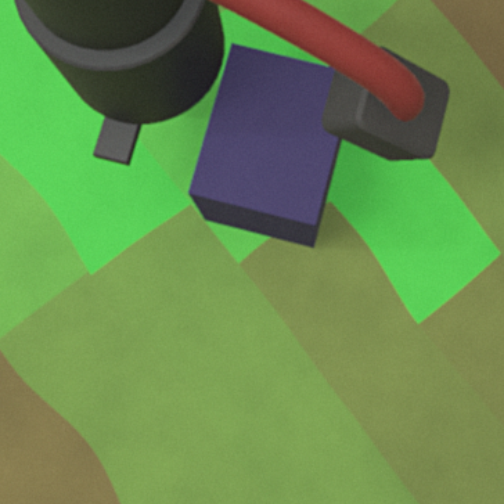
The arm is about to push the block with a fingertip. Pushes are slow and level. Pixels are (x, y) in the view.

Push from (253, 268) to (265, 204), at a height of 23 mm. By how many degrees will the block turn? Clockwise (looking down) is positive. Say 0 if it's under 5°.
0
